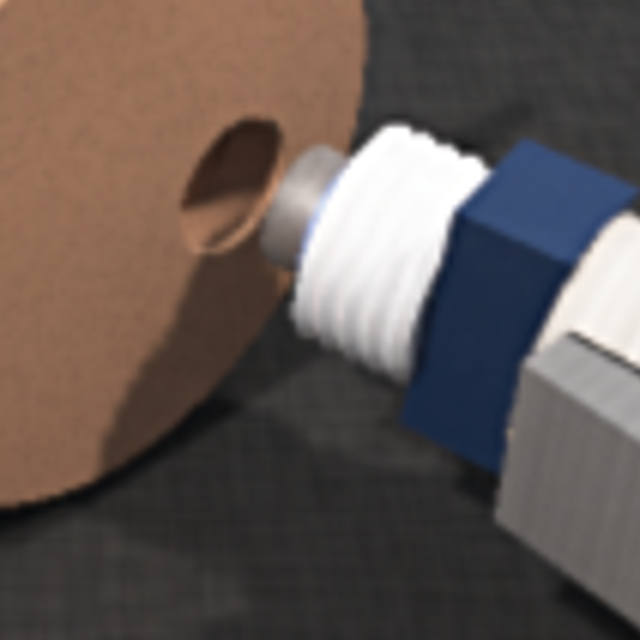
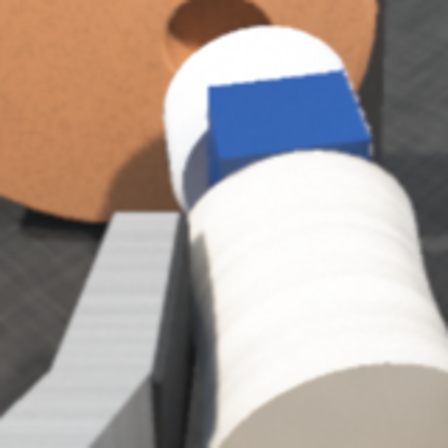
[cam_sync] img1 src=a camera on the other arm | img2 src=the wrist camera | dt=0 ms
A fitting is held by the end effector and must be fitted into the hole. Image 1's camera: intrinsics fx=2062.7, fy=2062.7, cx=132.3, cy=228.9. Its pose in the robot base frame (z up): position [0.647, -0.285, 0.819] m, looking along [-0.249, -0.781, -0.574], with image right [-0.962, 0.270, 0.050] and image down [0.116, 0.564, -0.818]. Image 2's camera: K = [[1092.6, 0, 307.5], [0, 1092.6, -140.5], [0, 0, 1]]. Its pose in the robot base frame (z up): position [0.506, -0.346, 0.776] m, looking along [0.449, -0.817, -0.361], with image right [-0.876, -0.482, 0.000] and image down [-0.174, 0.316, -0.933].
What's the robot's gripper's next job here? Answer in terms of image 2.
Tilt the fitting's tail end 12° to the left and 3° toward the viewer, pivoting on its tip. Move the fitting 4.7 mm to the left and 1.2 mm toward the viewer. Then push it straight in.

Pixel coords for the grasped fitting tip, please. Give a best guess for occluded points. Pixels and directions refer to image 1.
[293, 203]

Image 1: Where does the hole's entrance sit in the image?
[233, 185]

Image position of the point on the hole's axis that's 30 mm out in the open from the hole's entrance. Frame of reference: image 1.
[456, 316]

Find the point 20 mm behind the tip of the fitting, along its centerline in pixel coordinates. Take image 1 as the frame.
[459, 282]

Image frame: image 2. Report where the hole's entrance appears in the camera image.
[219, 44]

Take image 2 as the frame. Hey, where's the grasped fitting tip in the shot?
[250, 73]

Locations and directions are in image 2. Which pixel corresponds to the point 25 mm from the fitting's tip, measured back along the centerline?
[283, 200]

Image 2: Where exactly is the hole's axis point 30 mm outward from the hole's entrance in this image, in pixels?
[199, 180]

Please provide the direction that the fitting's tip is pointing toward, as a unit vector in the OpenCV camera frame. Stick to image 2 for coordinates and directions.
[-0.20, -0.42, 0.89]

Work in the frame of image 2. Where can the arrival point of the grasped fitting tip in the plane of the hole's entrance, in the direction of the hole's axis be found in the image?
[251, 54]

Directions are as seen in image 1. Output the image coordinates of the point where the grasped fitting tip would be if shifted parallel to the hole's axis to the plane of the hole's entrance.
[260, 184]

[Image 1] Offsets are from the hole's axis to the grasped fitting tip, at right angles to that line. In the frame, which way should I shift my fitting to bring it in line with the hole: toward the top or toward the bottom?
bottom
